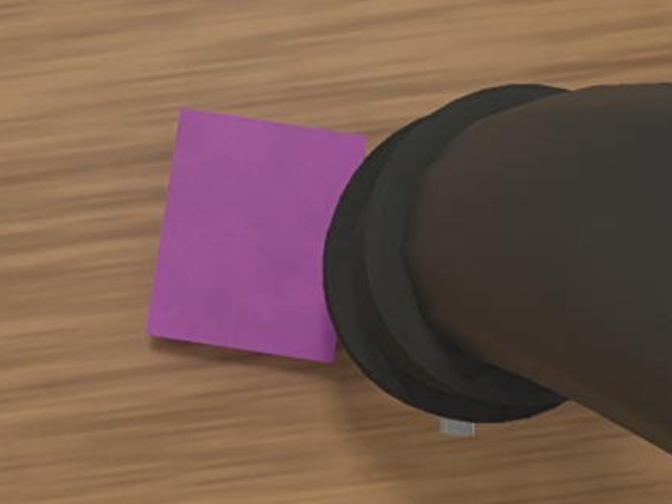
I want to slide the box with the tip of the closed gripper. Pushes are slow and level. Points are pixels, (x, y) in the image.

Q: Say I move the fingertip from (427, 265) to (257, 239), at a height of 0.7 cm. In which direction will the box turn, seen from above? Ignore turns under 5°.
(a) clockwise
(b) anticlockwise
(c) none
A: c
